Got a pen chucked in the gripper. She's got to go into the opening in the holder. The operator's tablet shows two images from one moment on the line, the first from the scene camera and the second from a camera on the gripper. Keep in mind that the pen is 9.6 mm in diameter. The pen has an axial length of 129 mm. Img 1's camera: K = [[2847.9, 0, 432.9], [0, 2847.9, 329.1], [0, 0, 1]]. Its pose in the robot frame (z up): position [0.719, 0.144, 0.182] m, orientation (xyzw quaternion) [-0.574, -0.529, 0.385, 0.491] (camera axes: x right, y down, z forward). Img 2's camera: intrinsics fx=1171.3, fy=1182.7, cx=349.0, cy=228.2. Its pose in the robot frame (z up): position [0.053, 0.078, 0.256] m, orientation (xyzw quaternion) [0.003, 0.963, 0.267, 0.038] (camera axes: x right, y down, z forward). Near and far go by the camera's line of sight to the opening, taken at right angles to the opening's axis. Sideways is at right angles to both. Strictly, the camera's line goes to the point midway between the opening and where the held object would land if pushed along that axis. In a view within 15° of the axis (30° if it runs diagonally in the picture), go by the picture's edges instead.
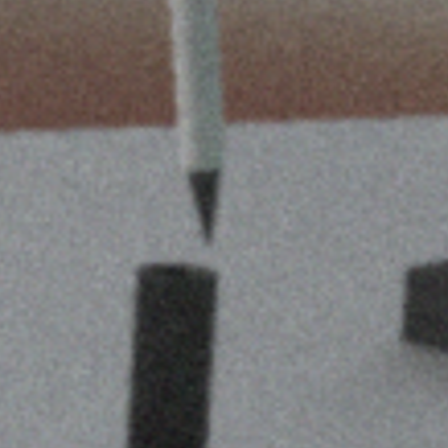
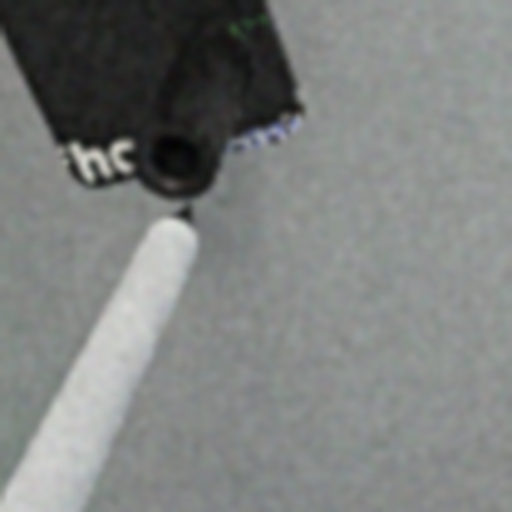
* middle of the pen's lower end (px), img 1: [208, 246]
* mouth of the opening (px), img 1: [177, 271]
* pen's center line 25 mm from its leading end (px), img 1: [201, 134]
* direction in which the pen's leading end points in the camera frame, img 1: [0.04, 0.97, 0.24]
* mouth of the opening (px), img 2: [173, 161]
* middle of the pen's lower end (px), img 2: [191, 204]
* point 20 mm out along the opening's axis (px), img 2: [152, 212]
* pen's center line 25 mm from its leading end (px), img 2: [164, 259]
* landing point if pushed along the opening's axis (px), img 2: [196, 191]
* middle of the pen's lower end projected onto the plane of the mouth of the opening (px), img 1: [207, 269]

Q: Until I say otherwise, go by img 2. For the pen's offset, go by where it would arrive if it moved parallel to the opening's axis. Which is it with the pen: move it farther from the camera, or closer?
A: Move it closer to the camera, 5 mm.

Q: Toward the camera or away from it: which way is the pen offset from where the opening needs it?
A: Away

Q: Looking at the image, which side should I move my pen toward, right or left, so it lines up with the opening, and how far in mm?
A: Left, 6 mm

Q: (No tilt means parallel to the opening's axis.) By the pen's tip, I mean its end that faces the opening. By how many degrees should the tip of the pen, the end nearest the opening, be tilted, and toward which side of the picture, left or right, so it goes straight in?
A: 3° to the left

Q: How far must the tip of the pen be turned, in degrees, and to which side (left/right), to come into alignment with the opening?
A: 3 degrees, left

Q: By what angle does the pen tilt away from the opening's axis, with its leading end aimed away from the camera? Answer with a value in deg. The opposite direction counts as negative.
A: 6
